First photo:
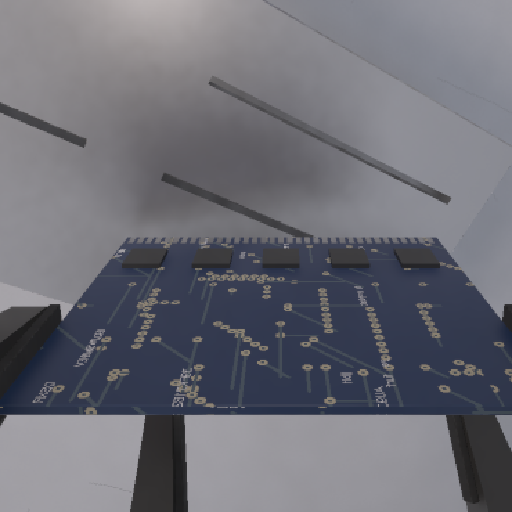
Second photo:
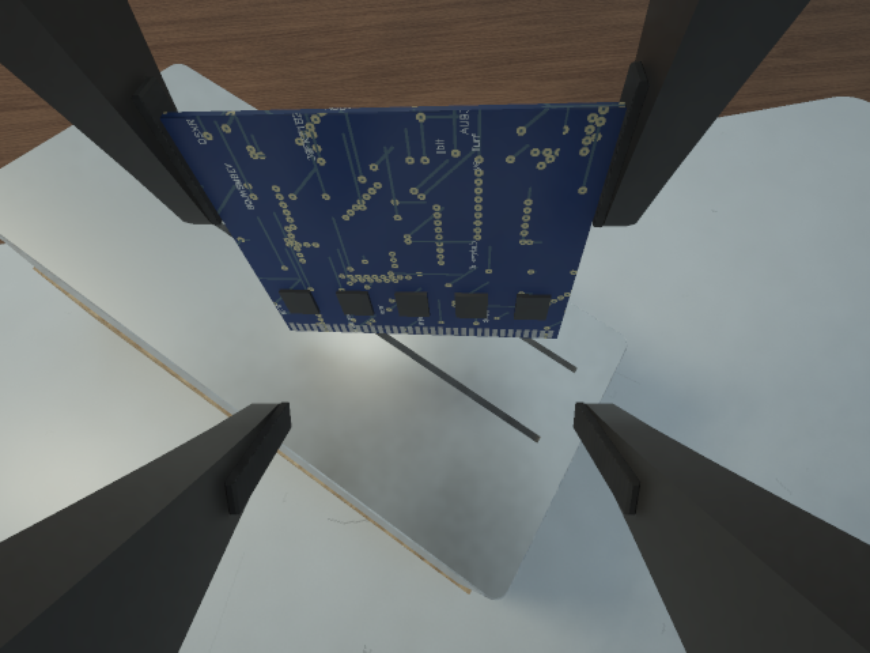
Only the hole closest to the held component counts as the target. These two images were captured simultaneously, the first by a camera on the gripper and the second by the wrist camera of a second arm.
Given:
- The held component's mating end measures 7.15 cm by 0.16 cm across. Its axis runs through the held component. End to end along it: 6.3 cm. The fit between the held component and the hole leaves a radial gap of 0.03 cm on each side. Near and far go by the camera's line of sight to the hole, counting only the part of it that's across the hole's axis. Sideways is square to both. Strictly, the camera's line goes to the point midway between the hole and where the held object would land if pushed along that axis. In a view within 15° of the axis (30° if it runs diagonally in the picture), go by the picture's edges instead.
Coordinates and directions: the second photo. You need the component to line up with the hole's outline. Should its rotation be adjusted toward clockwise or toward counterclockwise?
It should be adjusted toward clockwise.
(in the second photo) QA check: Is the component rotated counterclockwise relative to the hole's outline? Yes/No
Yes
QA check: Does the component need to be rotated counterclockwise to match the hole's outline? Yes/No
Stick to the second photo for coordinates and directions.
No
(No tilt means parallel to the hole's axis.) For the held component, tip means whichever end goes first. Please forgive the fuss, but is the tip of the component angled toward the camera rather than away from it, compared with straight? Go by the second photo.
Yes
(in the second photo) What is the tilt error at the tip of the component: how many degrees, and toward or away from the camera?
5° toward the camera
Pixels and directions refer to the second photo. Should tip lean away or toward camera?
away
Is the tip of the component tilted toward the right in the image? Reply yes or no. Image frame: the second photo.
yes
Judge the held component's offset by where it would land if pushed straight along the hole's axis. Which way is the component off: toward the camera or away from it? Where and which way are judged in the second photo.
Away from the camera, 3 mm.
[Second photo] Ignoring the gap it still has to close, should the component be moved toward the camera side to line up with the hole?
Yes
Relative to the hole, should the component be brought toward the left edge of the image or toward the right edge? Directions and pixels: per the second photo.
It should be brought toward the right edge.
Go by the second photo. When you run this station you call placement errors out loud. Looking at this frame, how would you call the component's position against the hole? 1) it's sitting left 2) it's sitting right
1
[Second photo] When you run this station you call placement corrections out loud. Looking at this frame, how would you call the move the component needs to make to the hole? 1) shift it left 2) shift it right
2
